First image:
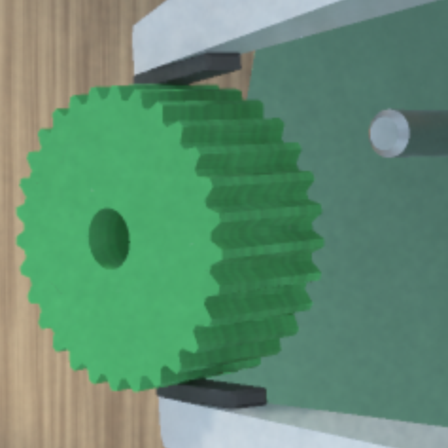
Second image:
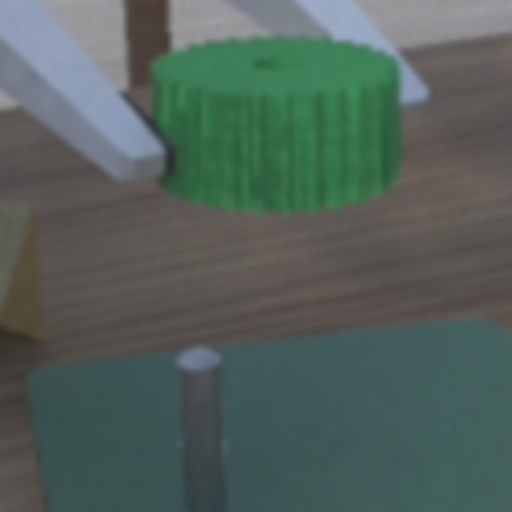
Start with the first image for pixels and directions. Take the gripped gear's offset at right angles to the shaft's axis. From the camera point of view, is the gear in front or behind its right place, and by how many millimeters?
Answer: Behind, 6 mm
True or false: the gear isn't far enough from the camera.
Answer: False
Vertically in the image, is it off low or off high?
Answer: Low
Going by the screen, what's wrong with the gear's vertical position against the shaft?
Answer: It's low
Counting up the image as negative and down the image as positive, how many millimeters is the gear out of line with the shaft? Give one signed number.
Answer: +12 mm
